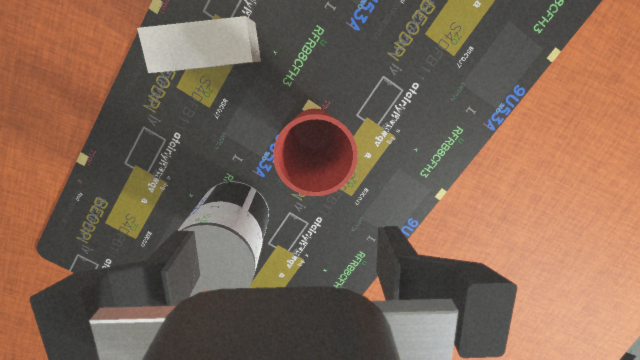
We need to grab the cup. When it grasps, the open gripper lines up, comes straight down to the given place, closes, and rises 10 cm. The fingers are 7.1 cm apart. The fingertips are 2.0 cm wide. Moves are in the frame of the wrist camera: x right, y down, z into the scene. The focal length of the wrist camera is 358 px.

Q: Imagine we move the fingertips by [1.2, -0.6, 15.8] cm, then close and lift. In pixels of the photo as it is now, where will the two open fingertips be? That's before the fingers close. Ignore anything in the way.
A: [277, 207] and [361, 205]

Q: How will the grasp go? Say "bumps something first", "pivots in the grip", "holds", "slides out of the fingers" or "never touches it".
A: never touches it

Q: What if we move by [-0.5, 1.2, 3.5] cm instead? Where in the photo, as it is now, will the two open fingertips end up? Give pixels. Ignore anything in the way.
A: [212, 263] and [356, 259]
